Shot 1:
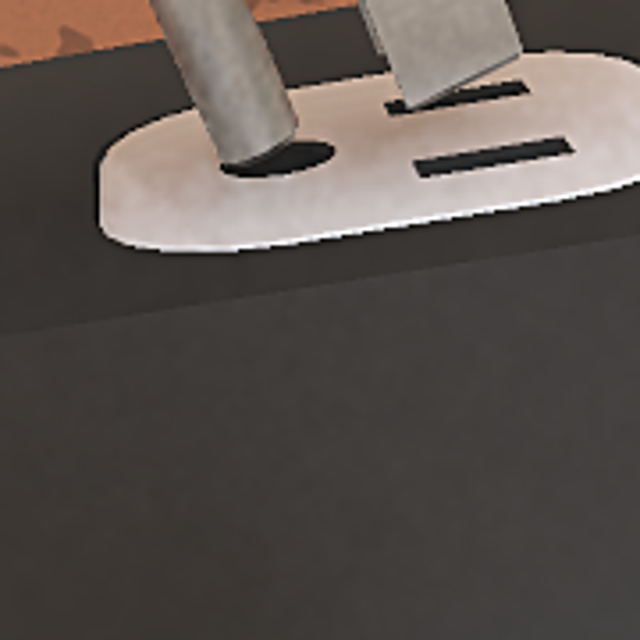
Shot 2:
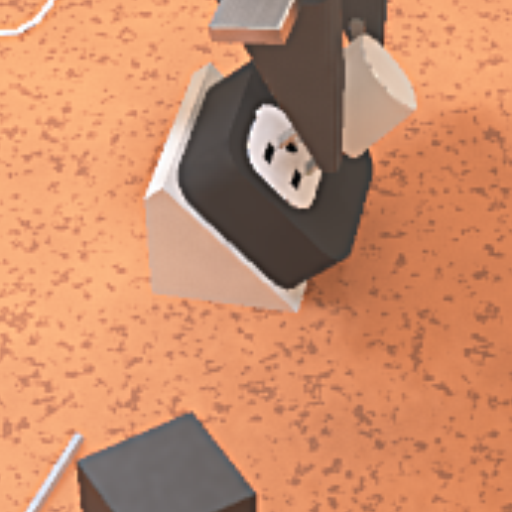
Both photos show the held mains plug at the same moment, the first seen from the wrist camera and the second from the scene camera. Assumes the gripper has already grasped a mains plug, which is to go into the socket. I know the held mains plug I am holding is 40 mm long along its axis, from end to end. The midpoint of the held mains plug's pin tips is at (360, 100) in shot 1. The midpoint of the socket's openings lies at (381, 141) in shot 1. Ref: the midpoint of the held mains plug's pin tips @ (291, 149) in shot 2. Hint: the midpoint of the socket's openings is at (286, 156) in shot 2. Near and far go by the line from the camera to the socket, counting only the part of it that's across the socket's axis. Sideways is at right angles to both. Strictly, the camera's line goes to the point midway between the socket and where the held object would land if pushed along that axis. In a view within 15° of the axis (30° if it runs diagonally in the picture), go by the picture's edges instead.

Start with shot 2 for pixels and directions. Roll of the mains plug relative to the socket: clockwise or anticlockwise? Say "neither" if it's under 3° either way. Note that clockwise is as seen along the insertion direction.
neither
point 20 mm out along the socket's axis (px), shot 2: (332, 128)
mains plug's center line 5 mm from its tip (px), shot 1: (325, 15)
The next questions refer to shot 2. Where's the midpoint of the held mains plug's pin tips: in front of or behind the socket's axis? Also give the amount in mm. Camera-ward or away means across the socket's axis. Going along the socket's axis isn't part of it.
0.8 mm behind
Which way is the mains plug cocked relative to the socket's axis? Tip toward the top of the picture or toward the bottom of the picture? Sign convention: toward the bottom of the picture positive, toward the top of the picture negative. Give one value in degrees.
7
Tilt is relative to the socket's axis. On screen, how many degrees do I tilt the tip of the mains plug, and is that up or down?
7°, up
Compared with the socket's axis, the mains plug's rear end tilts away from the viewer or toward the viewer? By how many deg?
16° away
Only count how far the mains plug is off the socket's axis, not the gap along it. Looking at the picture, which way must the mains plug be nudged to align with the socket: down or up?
Down
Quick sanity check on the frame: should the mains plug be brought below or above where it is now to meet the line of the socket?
Below
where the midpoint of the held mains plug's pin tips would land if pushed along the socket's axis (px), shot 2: (286, 153)
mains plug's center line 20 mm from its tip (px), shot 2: (339, 111)
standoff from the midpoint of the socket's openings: 2.5 mm
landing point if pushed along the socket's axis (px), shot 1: (363, 146)
